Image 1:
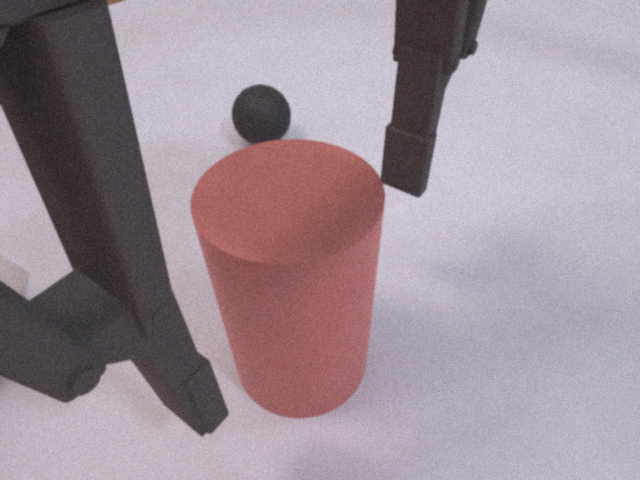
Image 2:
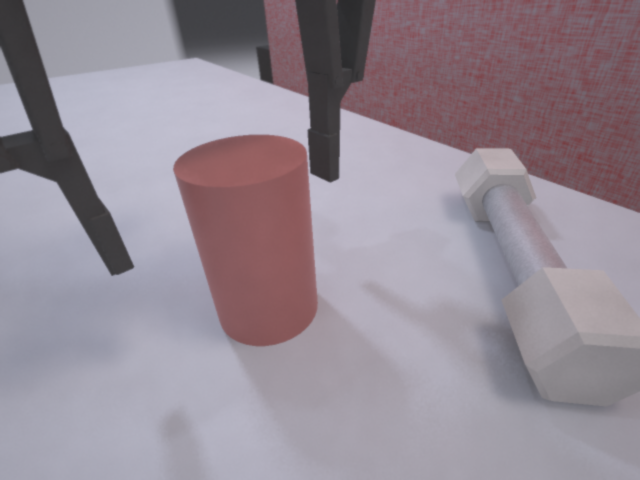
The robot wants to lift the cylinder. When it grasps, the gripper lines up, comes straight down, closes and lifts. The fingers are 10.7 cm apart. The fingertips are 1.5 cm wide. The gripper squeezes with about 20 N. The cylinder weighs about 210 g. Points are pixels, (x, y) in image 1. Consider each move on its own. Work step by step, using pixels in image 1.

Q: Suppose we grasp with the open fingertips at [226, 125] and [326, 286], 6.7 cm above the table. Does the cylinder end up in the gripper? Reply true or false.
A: Way in: a finger hits the cylinder at [355, 222].
Answer: false

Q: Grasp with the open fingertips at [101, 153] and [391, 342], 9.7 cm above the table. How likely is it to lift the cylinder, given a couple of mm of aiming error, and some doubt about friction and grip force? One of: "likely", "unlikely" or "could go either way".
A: Way in: clear.
Between the pads: nothing. They close 0.5 cm short of it.
Answer: unlikely

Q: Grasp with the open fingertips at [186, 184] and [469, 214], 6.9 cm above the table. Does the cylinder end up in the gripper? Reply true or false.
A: Way in: clear.
The fingers overlap it by 2.3 cm from their tips.
They meet a corner or a slope.
That's too steep for friction to hold.
Answer: false

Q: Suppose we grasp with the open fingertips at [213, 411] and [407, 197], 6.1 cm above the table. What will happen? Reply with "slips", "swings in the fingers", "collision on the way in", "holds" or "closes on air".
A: Way in: clear.
The fingers overlap it by 3.1 cm from their tips.
Width at the pads: 5.4 cm
Once gripped, the pads press on it about 15° from head-on.
Weight: about 210 g
Center of mass: [296, 289], 1.6 cm horizontally from the middle of where it's gripped
The pads can hold that.
Answer: holds

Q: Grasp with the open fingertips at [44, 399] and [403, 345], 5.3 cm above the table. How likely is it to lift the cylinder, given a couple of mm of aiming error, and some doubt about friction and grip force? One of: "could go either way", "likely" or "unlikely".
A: Way in: clear.
The fingers overlap it by 3.9 cm from their tips.
They only catch its edge, so the first finger pushes it aside.
Answer: unlikely

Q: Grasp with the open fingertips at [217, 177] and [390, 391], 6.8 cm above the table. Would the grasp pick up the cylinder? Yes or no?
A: Way in: clear.
The fingers overlap it by 2.4 cm from their tips.
Width at the pads: 5.7 cm
Once gripped, the pads press on it head-on.
Weight: about 210 g
Center of mass: [296, 289], 0.5 cm horizontally from the middle of where it's gripped
The pads can hold that.
Answer: Yes
